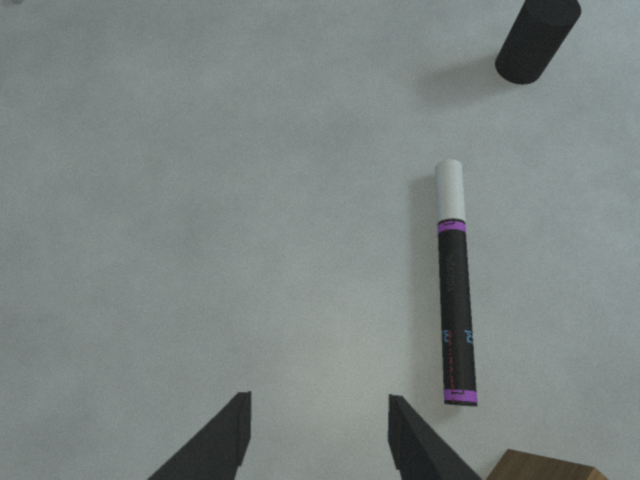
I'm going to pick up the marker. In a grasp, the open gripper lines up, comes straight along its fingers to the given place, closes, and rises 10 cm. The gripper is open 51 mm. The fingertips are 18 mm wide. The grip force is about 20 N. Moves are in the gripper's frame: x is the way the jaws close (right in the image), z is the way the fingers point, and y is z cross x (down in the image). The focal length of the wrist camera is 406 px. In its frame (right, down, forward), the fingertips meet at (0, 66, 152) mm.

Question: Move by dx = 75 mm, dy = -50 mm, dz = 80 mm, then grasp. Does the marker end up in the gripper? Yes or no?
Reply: Yes
